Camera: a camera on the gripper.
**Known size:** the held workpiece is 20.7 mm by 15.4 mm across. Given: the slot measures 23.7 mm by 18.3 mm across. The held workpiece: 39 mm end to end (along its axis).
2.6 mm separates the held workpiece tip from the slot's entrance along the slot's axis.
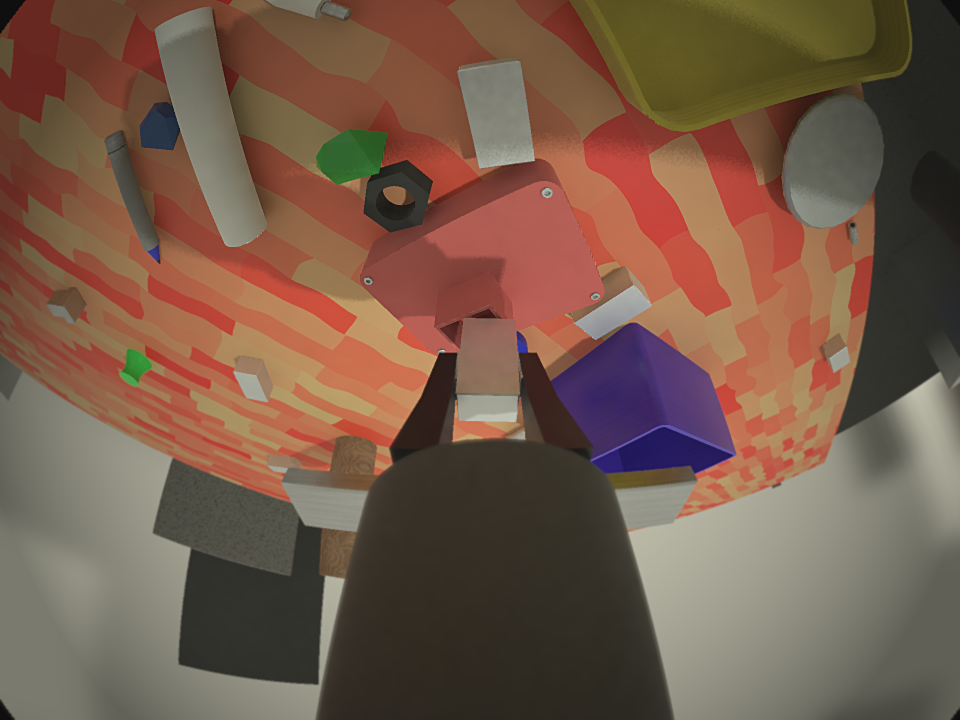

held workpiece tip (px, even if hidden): (489, 332)
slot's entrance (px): (474, 331)
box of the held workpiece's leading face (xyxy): [464, 318, 514, 345]
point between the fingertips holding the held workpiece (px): (488, 360)
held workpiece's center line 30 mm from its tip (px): (487, 388)
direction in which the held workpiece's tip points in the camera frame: [0.03, -0.72, 0.69]
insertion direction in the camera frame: [0.00, -0.81, 0.59]
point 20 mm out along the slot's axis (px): (474, 370)
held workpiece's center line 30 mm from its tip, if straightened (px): (490, 394)
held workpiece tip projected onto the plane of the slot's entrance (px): (489, 327)

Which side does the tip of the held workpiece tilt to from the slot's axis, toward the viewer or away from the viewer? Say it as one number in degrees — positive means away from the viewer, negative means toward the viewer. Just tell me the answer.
7

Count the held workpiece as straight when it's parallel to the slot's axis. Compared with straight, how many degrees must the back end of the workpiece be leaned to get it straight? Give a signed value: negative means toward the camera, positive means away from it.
+7°

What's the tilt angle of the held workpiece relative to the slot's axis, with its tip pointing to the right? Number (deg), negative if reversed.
2

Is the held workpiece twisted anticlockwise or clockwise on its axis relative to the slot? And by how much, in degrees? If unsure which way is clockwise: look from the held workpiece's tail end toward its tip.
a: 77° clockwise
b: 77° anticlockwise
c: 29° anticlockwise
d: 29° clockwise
d

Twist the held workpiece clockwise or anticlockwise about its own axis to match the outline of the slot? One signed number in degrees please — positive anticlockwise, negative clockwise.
29

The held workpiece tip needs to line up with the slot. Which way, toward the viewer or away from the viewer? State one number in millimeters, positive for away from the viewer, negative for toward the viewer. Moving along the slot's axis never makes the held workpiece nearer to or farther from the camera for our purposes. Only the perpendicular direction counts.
3

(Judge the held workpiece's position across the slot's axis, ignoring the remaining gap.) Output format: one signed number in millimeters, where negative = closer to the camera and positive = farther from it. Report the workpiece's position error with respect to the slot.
-3
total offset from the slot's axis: 7 mm
